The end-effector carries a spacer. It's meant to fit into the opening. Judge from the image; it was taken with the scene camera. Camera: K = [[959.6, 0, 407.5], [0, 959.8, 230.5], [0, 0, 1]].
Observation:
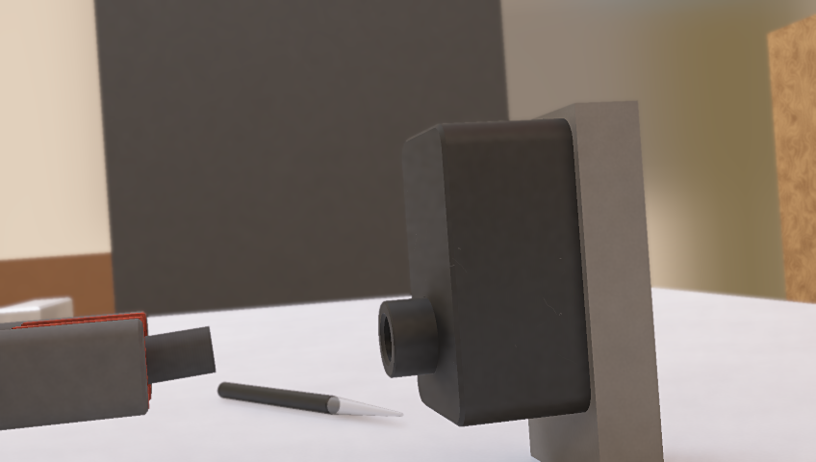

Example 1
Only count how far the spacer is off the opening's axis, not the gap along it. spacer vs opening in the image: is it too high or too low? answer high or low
high
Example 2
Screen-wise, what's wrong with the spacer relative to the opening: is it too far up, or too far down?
It's too far up on the screen.
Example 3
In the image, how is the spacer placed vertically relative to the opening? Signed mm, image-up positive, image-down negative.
+1.4 mm
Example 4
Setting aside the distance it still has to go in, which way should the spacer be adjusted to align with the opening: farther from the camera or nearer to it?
Farther
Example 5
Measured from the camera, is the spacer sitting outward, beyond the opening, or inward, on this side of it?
Inward
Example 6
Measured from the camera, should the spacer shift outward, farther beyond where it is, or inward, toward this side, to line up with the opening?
Outward
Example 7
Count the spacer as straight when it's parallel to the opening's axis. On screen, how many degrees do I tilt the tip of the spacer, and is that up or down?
4°, down
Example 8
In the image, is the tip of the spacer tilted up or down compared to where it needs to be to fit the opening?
up
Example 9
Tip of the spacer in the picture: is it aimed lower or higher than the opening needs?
higher
